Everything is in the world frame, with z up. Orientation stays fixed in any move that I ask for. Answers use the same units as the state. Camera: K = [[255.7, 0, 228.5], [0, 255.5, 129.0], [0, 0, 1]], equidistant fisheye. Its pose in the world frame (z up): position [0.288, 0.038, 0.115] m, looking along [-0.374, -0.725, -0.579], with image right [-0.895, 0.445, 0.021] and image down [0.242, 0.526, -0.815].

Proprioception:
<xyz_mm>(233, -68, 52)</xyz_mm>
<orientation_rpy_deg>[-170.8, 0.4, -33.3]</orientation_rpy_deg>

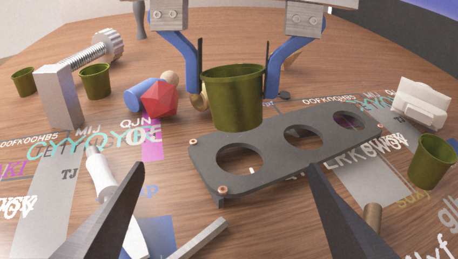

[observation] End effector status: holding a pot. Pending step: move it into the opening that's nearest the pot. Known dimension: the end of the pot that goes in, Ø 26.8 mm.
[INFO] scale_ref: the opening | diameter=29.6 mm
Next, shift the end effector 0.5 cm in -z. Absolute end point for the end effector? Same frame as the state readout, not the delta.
(233, -68, 47)
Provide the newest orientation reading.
[-170.8, 0.4, -33.3]
